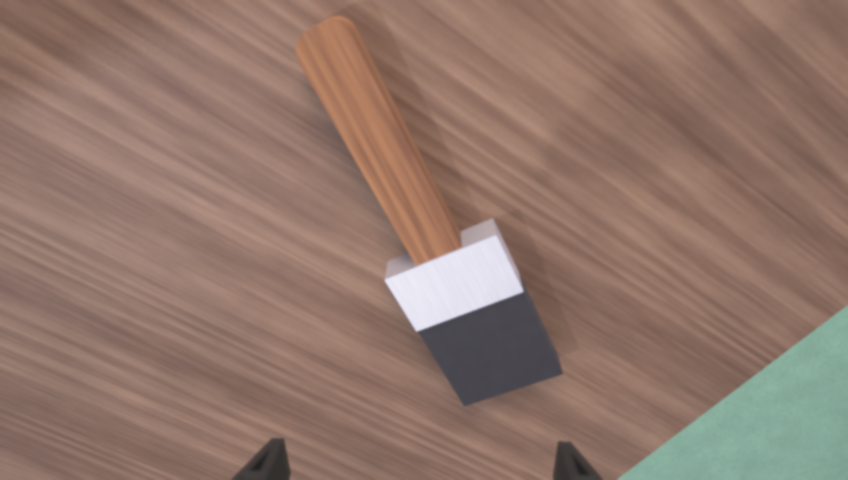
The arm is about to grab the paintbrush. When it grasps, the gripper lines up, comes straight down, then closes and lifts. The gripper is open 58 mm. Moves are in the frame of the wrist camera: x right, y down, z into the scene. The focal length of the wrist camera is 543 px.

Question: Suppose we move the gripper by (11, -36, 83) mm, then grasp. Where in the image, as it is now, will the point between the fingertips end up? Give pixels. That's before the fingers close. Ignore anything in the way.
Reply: (451, 270)

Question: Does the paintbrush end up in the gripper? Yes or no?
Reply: Yes
